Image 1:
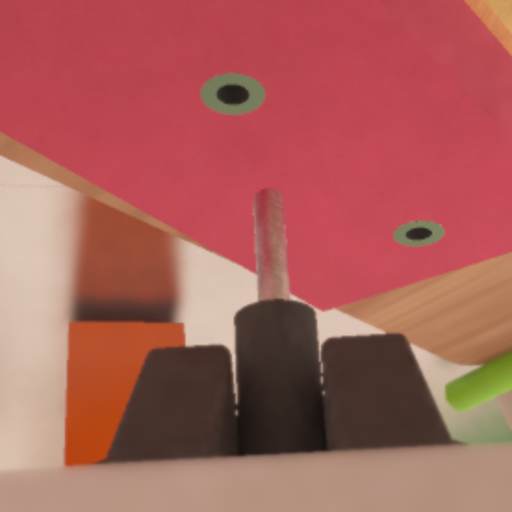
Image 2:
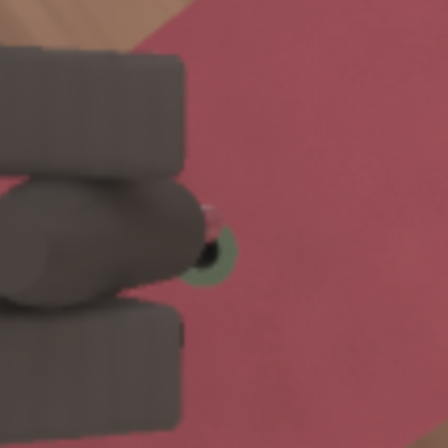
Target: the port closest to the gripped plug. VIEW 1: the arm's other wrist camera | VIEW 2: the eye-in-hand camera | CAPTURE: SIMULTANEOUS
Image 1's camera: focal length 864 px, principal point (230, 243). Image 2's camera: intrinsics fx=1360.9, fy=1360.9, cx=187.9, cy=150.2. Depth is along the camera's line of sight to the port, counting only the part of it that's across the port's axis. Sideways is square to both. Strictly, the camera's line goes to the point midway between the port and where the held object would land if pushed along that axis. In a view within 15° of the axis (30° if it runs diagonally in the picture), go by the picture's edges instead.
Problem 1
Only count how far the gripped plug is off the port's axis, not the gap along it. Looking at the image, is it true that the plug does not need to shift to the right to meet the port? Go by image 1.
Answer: Yes
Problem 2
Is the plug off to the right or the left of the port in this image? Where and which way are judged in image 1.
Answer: The right
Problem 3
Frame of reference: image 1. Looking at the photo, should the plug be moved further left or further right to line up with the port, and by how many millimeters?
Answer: Further left, 5 mm
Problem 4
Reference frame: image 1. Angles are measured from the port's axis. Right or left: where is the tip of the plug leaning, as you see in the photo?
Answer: left
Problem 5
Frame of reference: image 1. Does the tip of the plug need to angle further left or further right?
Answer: Further right
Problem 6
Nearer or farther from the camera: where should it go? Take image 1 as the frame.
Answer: nearer
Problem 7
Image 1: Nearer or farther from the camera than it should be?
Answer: farther
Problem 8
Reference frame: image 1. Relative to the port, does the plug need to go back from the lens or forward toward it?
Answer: Forward toward the lens, 4 mm.
